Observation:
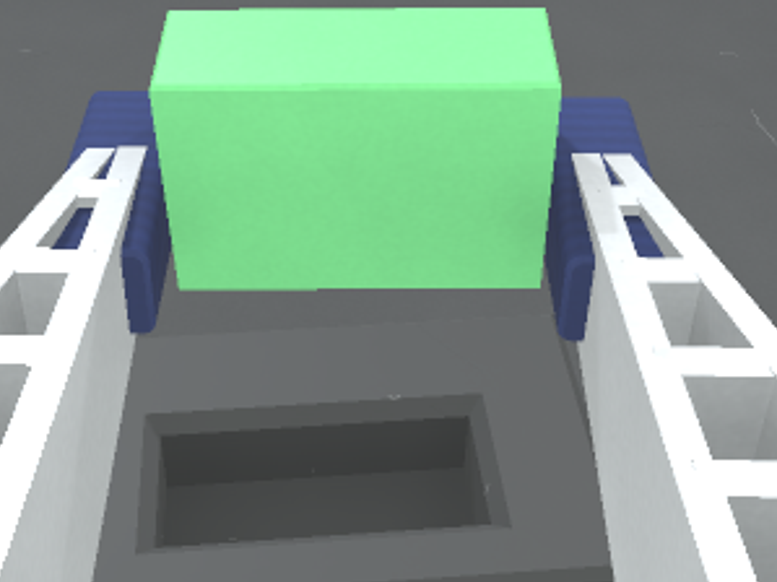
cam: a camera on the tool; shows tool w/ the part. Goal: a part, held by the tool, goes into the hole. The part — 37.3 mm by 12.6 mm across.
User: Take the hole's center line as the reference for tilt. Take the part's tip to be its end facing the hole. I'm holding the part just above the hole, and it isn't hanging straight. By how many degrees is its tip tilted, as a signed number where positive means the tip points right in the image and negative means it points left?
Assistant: 2°
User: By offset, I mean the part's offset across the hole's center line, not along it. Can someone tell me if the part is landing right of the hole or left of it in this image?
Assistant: It's landing right of it.
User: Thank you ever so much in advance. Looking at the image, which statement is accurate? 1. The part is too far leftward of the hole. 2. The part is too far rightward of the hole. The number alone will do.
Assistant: 2
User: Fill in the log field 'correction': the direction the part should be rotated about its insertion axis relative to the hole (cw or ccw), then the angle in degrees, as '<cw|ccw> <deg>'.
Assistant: ccw 6
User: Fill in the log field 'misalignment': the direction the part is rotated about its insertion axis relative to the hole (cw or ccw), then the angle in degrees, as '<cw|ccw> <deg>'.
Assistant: cw 6
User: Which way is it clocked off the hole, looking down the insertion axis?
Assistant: Clockwise
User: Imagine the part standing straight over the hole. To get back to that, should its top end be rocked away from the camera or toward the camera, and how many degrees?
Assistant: Away from the camera, 2 degrees.
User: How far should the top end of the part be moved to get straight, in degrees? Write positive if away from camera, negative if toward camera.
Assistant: +2°
